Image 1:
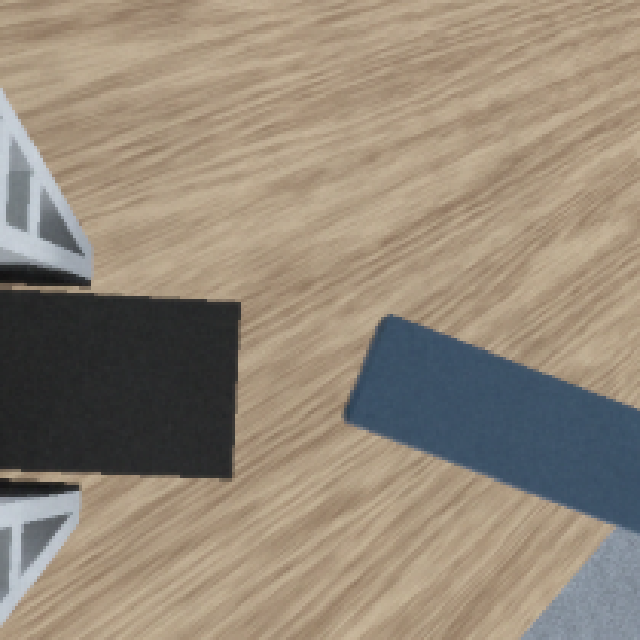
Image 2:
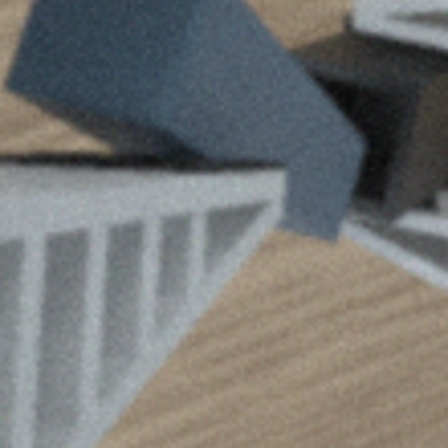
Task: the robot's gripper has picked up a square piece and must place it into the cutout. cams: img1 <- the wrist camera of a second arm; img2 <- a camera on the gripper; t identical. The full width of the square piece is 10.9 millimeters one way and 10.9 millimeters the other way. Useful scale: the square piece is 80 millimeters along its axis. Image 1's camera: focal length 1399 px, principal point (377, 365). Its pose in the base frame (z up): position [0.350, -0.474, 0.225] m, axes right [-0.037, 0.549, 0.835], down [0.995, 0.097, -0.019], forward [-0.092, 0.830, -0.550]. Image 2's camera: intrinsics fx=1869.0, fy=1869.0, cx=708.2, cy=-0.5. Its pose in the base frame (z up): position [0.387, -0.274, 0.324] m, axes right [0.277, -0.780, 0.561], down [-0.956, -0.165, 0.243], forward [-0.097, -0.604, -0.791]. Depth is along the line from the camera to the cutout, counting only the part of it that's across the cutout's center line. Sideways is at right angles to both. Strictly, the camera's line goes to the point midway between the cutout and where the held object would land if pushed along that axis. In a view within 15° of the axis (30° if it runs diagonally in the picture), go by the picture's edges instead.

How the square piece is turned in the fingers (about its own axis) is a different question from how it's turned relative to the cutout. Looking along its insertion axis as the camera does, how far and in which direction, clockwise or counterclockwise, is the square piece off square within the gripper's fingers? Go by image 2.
It's 11.6° clockwise off square in the fingers.
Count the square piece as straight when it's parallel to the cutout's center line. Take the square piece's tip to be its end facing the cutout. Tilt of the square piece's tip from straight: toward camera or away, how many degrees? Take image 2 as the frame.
Away, 15.6°
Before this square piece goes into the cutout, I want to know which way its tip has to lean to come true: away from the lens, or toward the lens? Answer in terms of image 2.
Toward the lens
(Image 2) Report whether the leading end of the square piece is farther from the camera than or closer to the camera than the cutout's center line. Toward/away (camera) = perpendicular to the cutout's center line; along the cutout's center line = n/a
Farther
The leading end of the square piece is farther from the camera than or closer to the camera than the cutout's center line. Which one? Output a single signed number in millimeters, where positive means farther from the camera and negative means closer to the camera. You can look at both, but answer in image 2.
1.8
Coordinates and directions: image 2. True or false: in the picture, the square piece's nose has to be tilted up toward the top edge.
True
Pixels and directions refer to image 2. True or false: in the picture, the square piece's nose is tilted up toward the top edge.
False
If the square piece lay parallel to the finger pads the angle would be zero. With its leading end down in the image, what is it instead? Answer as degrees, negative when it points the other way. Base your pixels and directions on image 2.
9.3
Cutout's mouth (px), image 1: (234, 391)
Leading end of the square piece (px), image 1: (361, 367)
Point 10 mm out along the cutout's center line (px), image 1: (337, 396)
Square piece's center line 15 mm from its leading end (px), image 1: (504, 423)
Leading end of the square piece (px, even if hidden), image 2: (301, 182)
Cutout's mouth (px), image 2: (338, 138)
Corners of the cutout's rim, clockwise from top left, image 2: (296, 71), (403, 97), (380, 204), (274, 178)
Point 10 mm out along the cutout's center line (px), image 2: (312, 152)
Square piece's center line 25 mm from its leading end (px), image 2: (260, 148)
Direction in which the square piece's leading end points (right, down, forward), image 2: [-0.06, 0.22, 0.97]
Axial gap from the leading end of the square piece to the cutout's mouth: 12.2 mm
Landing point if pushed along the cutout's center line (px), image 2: (334, 163)
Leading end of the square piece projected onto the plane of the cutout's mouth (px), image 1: (235, 361)
